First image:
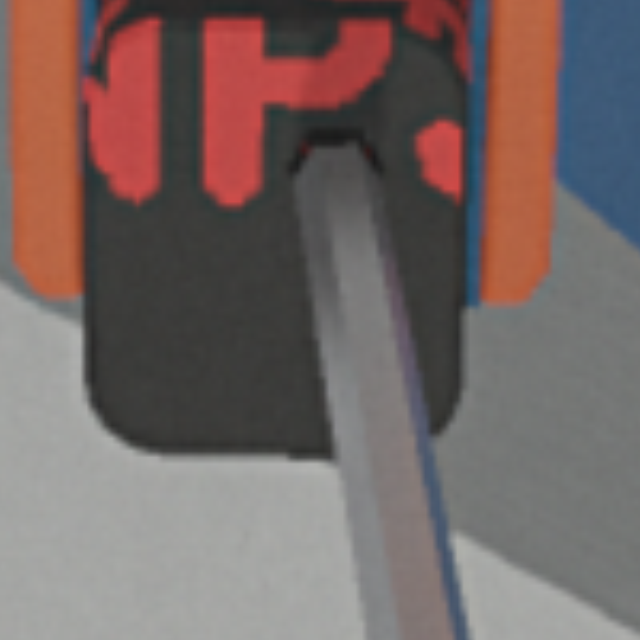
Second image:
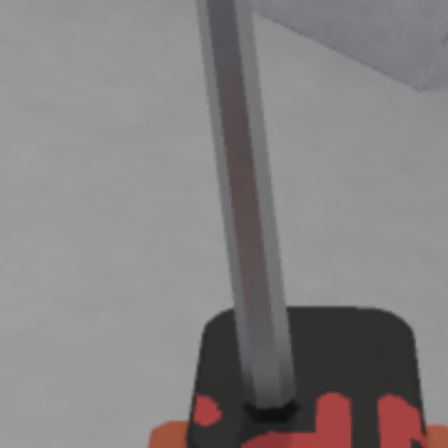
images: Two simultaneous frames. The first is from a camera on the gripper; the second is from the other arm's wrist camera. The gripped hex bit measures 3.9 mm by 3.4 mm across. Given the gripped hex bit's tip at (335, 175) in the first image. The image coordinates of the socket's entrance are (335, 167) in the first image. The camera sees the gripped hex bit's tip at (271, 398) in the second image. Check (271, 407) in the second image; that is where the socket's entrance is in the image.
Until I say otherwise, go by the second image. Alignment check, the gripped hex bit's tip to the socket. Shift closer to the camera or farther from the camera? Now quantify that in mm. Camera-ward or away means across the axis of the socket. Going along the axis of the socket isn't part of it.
0 mm
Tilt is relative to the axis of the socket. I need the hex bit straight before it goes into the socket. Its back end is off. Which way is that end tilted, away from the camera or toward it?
Away from the camera.
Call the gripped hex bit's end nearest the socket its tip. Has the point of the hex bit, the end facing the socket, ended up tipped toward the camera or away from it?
Toward the camera
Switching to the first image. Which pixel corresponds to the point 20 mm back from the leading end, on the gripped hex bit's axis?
(380, 425)
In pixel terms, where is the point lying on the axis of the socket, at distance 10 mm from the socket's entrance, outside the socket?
(329, 267)
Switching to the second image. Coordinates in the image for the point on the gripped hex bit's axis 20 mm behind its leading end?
(241, 150)
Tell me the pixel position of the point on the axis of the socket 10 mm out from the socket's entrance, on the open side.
(272, 290)
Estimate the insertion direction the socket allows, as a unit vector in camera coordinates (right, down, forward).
[-0.02, 0.95, 0.30]
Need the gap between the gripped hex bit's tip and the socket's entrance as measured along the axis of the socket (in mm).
1
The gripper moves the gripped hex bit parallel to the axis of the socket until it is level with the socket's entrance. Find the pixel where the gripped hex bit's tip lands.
(271, 406)
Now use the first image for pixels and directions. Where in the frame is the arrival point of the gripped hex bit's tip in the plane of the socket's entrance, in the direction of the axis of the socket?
(335, 168)
